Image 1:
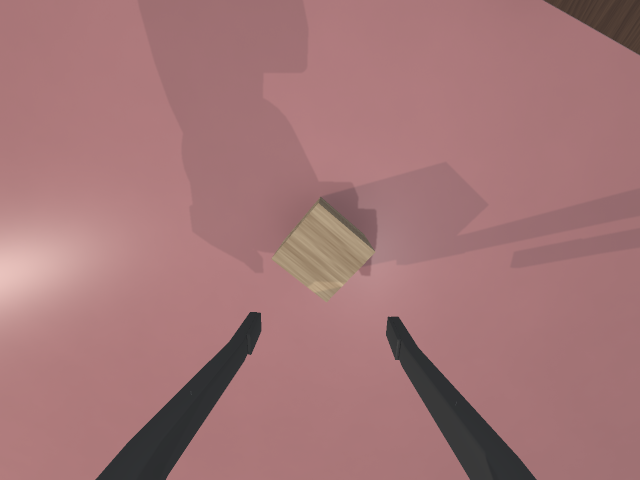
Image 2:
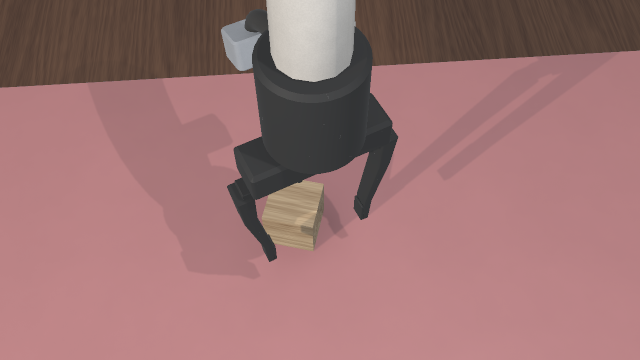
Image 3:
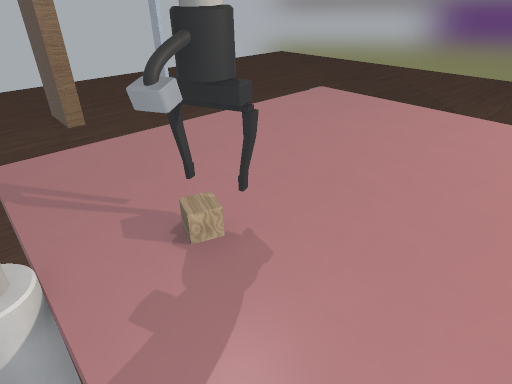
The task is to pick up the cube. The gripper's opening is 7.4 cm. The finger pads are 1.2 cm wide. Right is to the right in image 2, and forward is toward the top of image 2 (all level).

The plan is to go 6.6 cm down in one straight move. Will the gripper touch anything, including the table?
Yes
